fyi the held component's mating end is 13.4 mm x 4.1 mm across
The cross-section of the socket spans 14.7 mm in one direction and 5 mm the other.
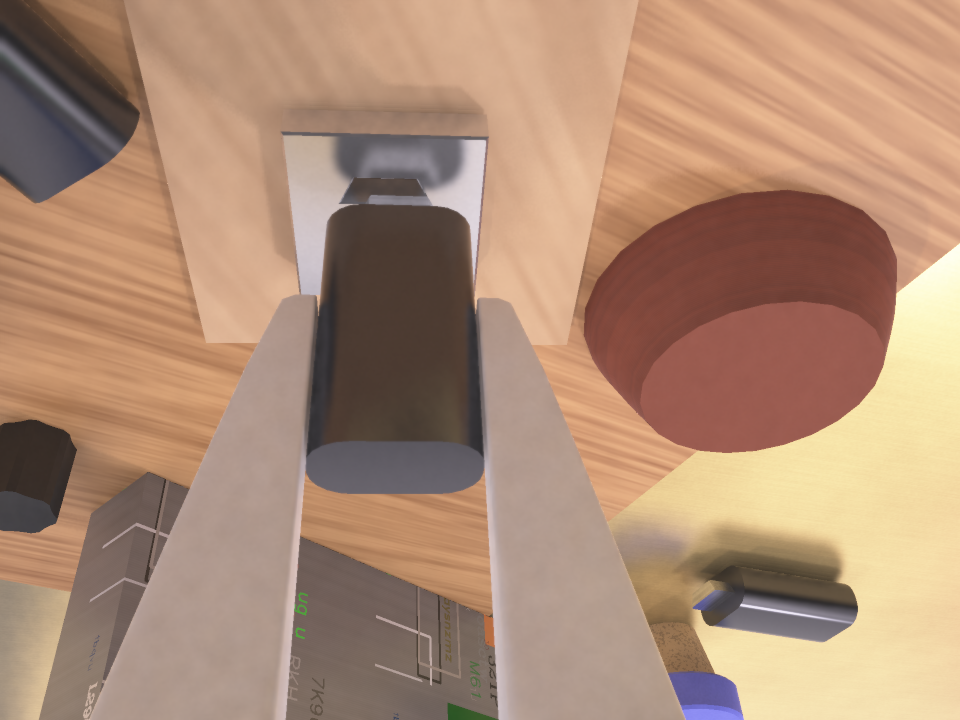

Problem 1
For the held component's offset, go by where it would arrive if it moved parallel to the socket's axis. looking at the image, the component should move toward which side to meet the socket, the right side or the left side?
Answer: the left side

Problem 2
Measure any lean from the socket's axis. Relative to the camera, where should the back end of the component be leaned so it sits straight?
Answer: Toward the camera
